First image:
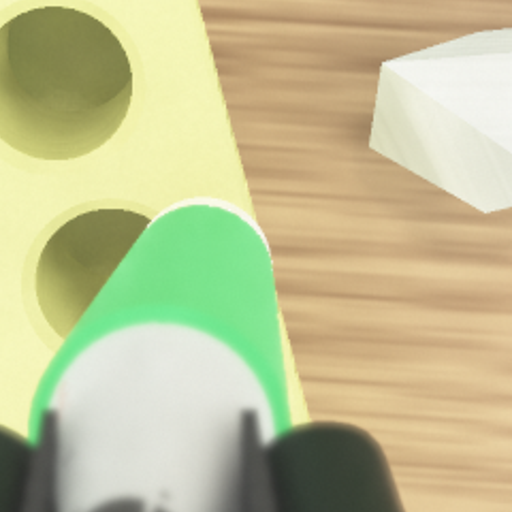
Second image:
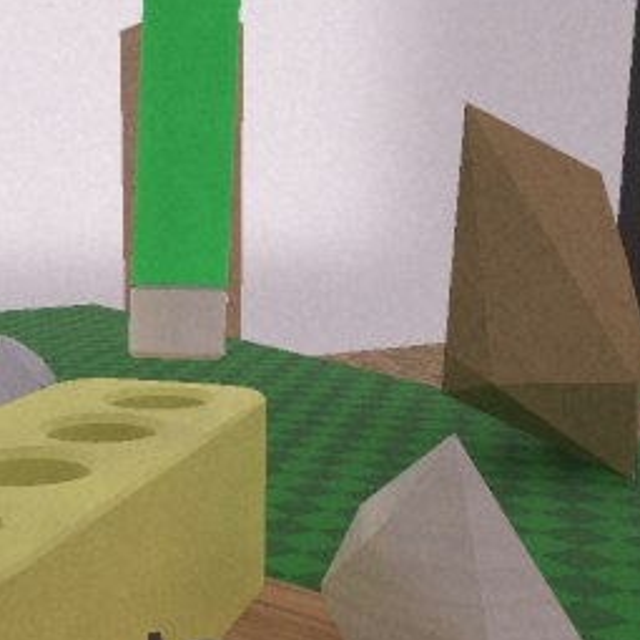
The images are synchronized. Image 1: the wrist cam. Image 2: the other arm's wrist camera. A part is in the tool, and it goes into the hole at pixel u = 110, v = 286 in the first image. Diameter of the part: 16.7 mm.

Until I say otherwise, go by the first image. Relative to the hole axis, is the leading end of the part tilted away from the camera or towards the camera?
Away

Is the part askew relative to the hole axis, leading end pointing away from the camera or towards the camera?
Away

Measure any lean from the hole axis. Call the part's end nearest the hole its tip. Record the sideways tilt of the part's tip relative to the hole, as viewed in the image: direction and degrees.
Right, 3°

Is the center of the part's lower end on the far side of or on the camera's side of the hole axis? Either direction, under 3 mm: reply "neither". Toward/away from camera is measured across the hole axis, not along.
Camera's side
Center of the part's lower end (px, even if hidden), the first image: (203, 264)
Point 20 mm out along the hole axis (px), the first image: (104, 335)
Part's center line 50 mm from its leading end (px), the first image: (186, 331)
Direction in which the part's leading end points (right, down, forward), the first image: [0.07, 0.00, 1.00]
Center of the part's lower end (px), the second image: (175, 358)
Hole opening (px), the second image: (101, 426)
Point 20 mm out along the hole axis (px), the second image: (98, 316)
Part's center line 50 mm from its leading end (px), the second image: (188, 67)
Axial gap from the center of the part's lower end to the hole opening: 12.6 mm
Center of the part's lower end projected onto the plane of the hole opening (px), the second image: (176, 428)
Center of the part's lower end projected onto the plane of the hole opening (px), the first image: (201, 237)
